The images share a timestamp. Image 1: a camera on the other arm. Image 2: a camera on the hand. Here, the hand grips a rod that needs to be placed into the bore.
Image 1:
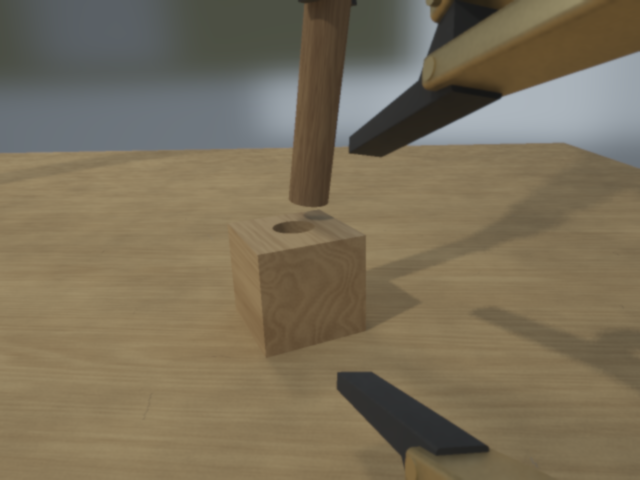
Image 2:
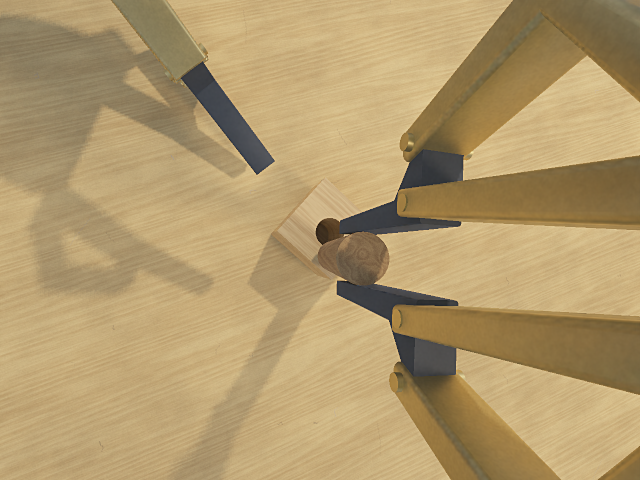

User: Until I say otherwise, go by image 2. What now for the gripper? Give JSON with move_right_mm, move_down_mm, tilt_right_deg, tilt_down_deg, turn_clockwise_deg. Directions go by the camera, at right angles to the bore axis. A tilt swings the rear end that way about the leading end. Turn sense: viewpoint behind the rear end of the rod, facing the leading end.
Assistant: {"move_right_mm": 0.5, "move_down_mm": -14.7, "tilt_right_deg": 9, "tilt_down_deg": 0, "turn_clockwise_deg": 0}
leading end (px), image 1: [308, 200]
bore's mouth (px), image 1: [293, 227]
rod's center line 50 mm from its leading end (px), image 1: [319, 85]
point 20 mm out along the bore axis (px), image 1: [291, 181]
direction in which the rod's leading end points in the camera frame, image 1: [-0.10, 0.92, 0.38]
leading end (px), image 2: [332, 256]
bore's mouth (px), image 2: [329, 232]
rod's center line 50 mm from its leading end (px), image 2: [343, 257]
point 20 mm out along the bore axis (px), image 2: [338, 230]
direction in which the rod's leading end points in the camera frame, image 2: [-0.07, 0.03, 1.00]
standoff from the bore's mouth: 8.2 mm
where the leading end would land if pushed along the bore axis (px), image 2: [329, 255]
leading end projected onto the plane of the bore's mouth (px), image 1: [309, 217]
